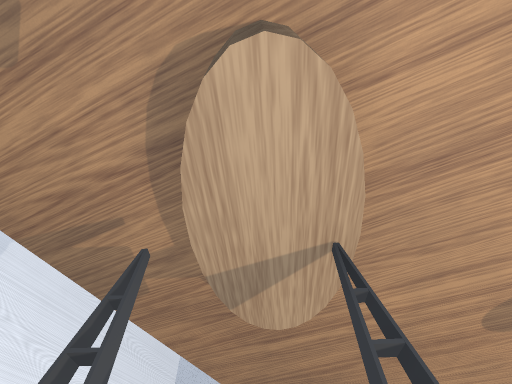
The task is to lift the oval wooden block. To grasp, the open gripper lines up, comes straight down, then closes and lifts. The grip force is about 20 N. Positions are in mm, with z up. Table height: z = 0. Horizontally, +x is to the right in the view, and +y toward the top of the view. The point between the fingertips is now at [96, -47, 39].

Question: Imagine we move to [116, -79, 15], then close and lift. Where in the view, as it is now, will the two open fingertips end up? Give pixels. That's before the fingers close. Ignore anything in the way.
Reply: [200, 256] and [345, 251]

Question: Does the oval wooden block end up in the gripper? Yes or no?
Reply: Yes

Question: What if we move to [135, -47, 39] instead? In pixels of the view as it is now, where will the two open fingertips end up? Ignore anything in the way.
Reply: [221, 251] and [404, 245]

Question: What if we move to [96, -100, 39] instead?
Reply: [168, 307] and [318, 302]
